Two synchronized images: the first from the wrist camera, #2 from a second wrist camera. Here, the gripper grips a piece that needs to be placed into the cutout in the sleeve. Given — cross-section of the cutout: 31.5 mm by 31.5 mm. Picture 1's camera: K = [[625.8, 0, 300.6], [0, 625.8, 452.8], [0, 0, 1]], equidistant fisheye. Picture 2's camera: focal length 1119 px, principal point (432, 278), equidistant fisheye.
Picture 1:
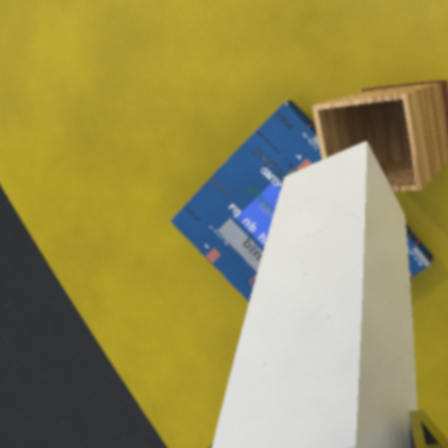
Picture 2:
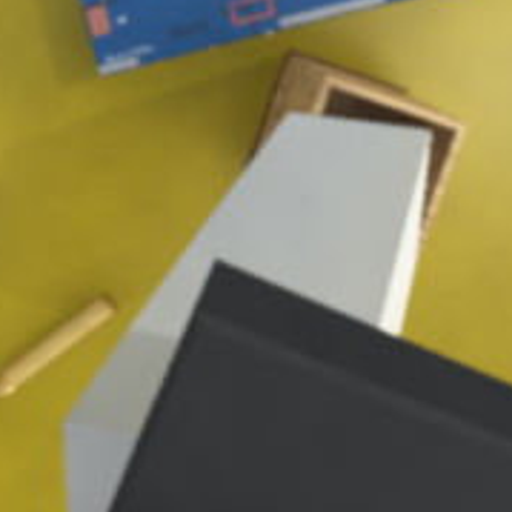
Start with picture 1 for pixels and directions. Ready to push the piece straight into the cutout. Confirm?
Not yet. Tilt the piece's rear end 15 degrees left and 11 degrees up in the image, pivoting on its tip. Turn it 15 degrees clockwise, as seen from its rear end. Shift the piece 2.8 mm left and 10.3 mm up in the image. Then slide it straight in.

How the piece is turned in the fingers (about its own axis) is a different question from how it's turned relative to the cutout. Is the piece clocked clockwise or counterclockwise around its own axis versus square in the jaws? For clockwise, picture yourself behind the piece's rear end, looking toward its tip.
Counterclockwise
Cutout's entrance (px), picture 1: (366, 146)
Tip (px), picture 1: (345, 195)
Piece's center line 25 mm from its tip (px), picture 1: (342, 233)
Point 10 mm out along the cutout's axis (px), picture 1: (358, 151)
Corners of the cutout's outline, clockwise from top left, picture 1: (317, 110), (403, 99), (416, 185), (332, 191)
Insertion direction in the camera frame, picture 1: [0.36, -0.58, 0.73]
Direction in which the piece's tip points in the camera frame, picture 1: [0.10, -0.76, 0.64]
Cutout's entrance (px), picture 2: (371, 172)
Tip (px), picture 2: (352, 188)
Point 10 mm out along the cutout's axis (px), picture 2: (380, 180)
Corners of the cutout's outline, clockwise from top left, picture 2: (330, 85), (457, 129), (411, 255), (284, 216)
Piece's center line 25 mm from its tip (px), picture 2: (333, 232)
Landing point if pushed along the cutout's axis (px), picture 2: (327, 161)
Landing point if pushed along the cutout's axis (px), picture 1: (373, 174)

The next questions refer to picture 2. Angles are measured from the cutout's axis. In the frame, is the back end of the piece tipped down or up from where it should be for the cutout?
down
